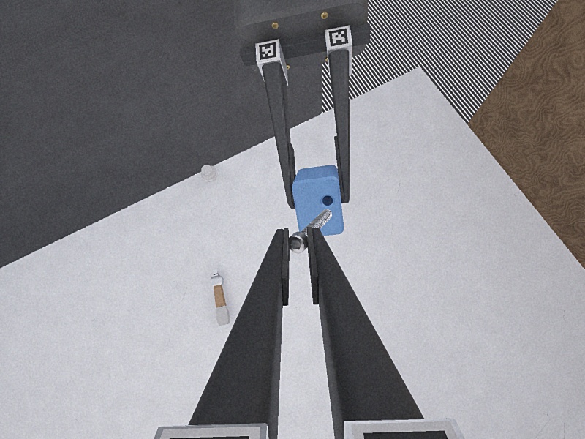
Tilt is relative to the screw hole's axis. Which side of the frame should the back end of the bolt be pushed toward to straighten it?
Right
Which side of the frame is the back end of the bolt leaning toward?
Left
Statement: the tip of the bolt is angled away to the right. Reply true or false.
true
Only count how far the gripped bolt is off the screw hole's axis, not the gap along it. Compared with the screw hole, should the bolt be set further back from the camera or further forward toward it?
Further forward
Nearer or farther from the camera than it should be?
farther
